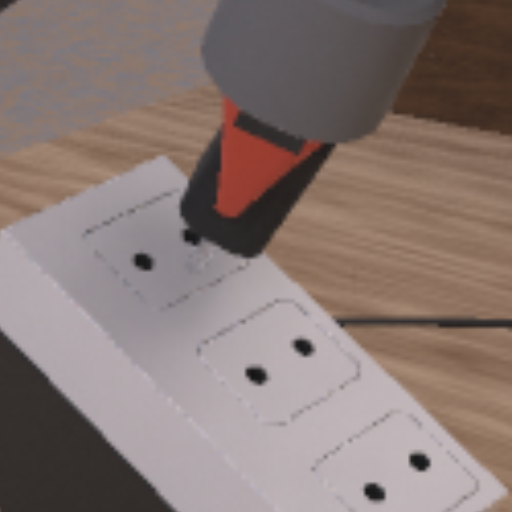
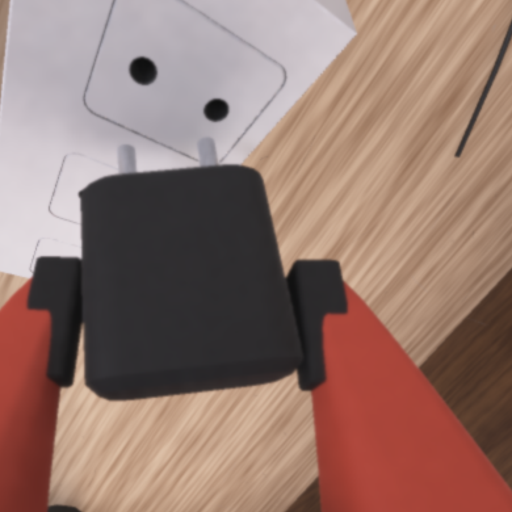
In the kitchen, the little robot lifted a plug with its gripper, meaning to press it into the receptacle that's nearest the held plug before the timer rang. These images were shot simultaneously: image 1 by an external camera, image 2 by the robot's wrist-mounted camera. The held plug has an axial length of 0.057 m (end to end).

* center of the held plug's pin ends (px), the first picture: (200, 248)
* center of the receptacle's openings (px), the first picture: (168, 248)
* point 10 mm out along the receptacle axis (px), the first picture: (179, 224)
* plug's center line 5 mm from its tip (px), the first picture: (209, 235)
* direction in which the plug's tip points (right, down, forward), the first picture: [-0.54, 0.70, 0.47]
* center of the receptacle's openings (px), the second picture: (181, 91)
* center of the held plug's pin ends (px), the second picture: (165, 145)
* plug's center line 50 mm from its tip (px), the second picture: (191, 352)
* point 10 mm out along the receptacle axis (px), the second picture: (180, 121)
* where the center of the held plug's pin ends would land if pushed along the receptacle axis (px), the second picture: (167, 121)
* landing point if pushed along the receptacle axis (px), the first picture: (190, 269)
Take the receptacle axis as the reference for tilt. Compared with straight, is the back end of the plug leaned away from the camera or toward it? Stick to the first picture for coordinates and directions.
Away from the camera
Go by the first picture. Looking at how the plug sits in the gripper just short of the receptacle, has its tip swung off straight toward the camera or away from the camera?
Its tip has swung 8° toward the camera.
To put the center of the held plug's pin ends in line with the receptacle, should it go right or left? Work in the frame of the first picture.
left
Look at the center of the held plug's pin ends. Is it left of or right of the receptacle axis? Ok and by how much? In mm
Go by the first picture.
right, 7.7 mm
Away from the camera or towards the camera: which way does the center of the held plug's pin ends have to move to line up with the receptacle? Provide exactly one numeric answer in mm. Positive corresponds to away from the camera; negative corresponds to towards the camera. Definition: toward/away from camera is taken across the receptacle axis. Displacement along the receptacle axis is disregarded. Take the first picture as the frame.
3.5
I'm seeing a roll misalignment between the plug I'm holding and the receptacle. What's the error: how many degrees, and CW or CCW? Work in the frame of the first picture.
29° CCW
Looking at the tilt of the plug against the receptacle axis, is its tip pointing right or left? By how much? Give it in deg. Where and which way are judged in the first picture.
left, 7°
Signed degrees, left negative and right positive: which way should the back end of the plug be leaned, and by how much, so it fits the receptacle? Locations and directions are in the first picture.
-7°
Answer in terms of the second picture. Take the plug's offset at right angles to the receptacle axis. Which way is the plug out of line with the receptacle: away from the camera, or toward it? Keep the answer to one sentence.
It is out of line away from the camera.
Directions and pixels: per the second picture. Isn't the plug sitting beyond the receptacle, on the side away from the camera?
Yes
